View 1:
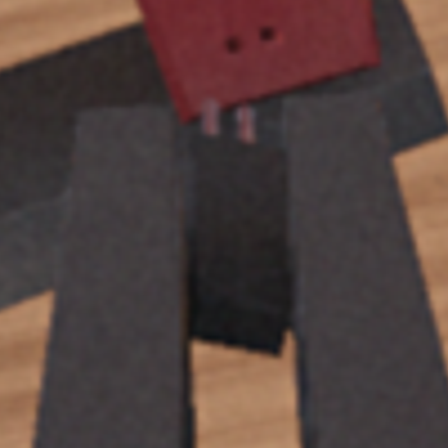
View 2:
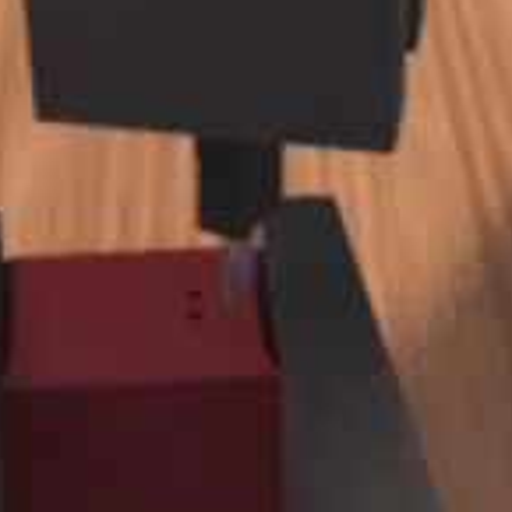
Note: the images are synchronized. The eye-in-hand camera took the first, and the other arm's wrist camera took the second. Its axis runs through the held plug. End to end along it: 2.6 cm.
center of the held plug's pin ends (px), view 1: (227, 108)
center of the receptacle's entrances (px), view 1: (251, 41)
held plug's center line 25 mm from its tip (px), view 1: (239, 319)
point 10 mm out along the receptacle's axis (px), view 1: (257, 113)
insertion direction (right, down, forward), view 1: [-0.06, -0.42, 0.91]
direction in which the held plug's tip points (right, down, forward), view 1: [-0.06, -0.43, 0.90]
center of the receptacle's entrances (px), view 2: (196, 303)
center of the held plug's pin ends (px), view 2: (240, 293)
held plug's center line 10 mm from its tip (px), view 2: (240, 175)
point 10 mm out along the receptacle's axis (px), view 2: (193, 188)
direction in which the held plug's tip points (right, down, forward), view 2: [0.02, 0.88, 0.47]
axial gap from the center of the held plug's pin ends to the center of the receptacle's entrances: 2.8 mm
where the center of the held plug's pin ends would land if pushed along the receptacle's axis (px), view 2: (241, 325)
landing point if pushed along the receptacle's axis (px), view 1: (226, 88)
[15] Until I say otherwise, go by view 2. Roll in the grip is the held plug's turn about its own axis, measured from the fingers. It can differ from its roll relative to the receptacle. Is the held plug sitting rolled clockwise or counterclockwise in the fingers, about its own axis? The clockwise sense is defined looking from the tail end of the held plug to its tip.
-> clockwise
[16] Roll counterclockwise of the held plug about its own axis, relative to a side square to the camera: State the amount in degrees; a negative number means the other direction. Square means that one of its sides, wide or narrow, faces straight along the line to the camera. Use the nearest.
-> -28
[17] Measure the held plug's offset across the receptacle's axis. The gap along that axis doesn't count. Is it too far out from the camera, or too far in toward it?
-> Too far in toward the camera, 2.7 mm.
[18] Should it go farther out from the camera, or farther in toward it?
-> Farther out from the camera, 2.7 mm.
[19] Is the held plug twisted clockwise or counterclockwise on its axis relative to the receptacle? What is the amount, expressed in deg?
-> clockwise, 32°
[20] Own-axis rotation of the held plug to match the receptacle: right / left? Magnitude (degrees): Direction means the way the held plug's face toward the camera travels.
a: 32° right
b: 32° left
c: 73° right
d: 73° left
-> a
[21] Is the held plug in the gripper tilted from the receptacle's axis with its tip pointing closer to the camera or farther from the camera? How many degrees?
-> 0°
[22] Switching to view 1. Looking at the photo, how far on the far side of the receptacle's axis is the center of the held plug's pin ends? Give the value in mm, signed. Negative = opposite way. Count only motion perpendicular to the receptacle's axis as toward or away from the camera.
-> +3.6
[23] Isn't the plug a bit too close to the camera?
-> No
